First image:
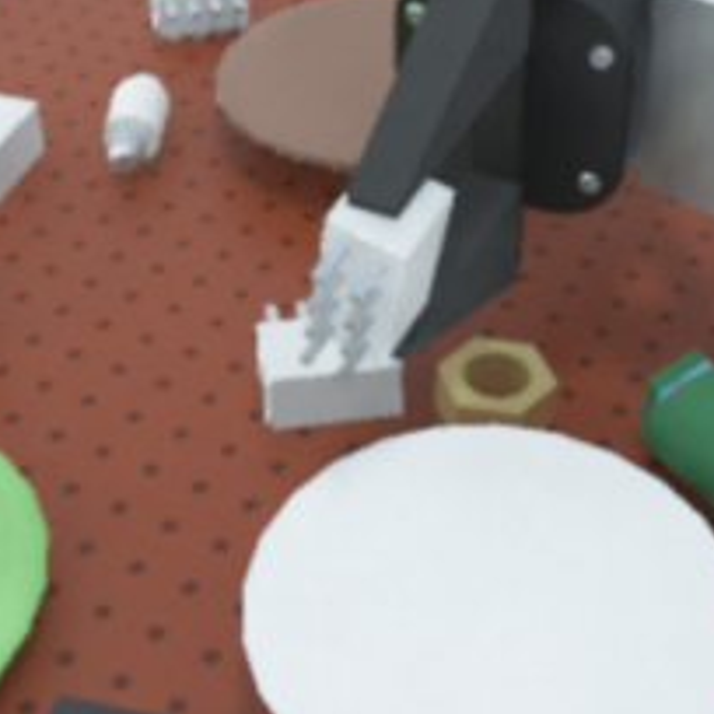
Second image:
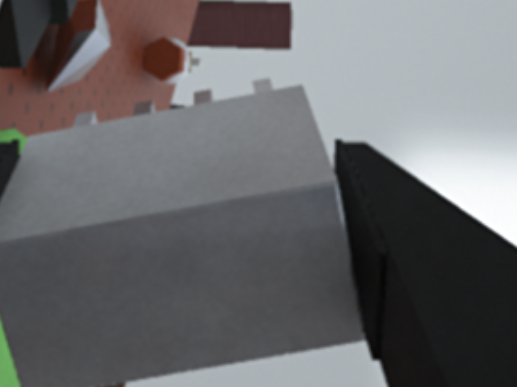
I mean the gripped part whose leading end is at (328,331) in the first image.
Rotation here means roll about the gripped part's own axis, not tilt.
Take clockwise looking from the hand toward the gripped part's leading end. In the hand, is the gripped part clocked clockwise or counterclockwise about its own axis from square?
Counterclockwise
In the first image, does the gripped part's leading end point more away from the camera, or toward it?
Toward
